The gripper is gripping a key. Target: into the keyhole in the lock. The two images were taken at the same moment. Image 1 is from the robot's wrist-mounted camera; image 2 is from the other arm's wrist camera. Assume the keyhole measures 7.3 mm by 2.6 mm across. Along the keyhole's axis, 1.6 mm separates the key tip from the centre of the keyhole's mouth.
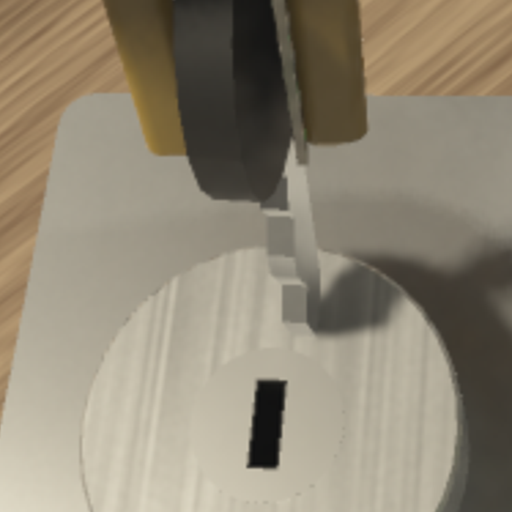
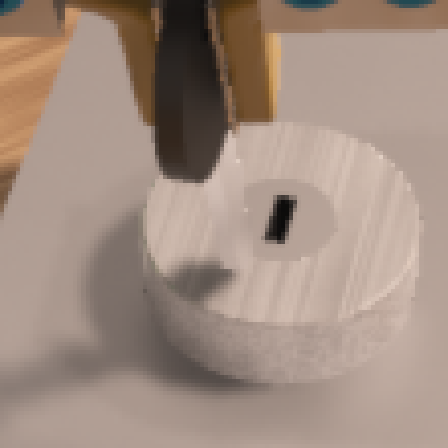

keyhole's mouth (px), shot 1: (267, 423)
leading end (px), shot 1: (305, 325)
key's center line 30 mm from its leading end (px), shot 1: (263, 81)
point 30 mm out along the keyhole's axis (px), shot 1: (164, 306)
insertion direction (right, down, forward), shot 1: [0.11, 0.40, 0.91]
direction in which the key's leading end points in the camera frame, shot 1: [0.03, 0.60, 0.80]
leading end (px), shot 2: (241, 257)
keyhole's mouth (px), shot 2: (280, 219)
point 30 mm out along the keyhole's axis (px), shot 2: (285, 14)
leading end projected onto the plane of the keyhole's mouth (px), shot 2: (241, 267)
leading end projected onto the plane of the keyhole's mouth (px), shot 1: (309, 330)

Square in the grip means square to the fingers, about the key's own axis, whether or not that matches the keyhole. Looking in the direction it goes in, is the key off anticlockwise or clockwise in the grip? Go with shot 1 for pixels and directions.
clockwise

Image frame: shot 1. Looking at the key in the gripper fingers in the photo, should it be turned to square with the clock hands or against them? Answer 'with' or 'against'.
against

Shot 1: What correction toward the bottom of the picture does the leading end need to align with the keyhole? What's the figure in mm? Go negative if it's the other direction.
7.7

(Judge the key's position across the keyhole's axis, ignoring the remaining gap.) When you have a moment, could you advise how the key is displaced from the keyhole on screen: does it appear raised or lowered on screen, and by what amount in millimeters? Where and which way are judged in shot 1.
Raised, 7.7 mm

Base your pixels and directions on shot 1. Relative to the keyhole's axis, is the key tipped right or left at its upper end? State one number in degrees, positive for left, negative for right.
-4

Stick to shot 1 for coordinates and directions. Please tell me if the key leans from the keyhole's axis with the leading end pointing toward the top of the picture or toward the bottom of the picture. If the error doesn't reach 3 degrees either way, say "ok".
down

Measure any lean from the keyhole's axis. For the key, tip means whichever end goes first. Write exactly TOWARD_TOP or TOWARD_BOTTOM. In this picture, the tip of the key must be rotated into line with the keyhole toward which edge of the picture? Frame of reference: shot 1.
TOWARD_TOP

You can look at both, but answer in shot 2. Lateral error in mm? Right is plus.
-4.2 mm

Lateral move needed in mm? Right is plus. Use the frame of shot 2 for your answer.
4.2 mm
